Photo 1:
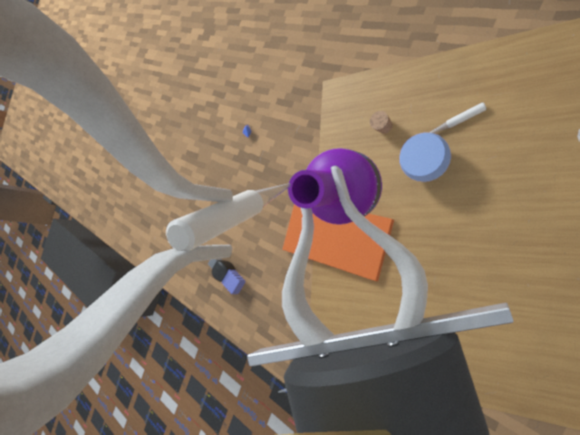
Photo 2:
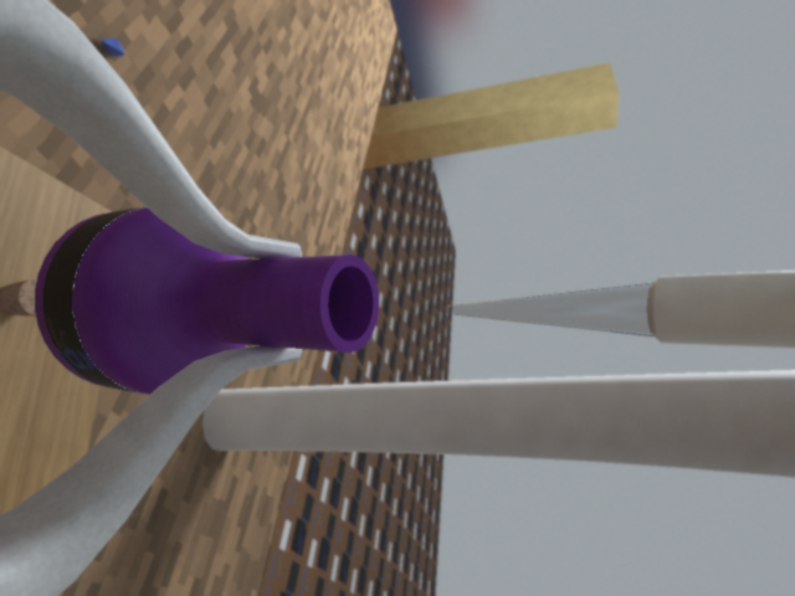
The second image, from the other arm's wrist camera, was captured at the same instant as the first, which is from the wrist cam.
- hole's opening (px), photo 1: (305, 189)
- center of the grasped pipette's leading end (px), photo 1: (289, 185)
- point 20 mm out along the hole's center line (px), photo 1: (287, 190)
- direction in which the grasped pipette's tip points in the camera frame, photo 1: [0.37, -0.26, 0.89]
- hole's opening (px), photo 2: (352, 303)
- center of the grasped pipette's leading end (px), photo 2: (447, 310)
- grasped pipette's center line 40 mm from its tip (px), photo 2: (720, 309)
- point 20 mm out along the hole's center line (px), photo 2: (449, 305)
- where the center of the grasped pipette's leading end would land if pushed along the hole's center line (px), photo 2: (358, 308)
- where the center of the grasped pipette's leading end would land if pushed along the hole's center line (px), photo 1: (305, 184)

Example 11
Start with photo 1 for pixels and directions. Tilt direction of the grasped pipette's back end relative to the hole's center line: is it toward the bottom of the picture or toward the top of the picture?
down

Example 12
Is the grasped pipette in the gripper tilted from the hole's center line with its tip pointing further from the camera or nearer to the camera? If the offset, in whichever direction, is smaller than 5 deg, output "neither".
neither

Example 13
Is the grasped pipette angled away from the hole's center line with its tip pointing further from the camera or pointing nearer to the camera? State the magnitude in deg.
further, 1 deg

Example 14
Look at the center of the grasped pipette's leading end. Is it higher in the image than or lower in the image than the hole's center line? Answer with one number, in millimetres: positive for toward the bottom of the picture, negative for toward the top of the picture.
-2.3

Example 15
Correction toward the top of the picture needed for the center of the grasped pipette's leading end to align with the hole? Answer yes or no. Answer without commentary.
no
